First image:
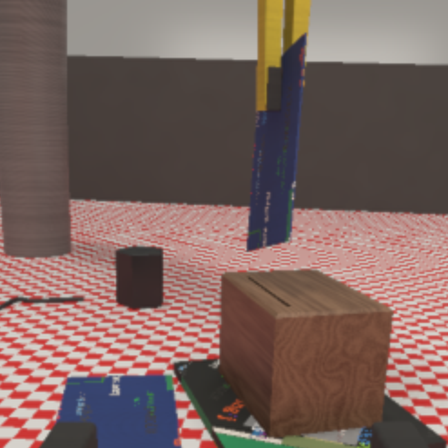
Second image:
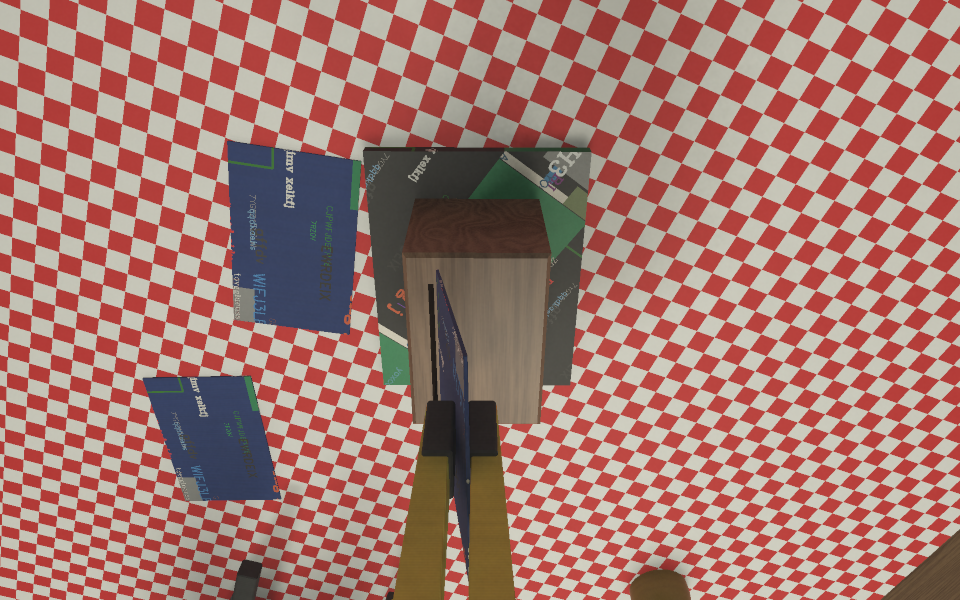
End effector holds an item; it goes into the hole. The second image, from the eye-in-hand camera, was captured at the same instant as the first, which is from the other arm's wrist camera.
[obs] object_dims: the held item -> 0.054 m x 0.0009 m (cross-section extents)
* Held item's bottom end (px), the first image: (266, 247)
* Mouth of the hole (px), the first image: (266, 290)
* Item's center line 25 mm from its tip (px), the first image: (270, 191)
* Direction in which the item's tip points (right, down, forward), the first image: [-0.08, 1.00, 0.02]
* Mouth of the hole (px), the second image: (433, 349)
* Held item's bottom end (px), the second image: (439, 346)
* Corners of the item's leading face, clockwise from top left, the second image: (435, 273), (438, 273), (443, 416), (441, 416)
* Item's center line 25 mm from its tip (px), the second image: (445, 373)
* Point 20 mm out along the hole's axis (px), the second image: (429, 381)
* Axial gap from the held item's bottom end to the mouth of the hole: 16.9 mm
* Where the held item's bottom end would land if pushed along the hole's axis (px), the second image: (442, 320)
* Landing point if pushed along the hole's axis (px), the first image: (264, 283)
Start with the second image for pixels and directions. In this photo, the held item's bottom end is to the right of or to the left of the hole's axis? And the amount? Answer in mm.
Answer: 2.2 mm right
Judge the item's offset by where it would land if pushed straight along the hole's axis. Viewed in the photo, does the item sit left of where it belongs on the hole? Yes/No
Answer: No
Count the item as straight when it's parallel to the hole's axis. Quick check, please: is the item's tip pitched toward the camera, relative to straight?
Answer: No
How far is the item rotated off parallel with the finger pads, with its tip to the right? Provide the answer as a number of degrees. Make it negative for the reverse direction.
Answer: -7
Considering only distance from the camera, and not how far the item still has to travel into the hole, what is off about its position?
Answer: It is too close to the camera
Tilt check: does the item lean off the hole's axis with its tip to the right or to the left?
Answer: Left
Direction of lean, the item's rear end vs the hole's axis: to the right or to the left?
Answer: Right
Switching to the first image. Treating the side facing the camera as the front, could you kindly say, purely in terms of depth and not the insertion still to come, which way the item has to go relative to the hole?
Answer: Toward the front
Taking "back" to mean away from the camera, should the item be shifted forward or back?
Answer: forward
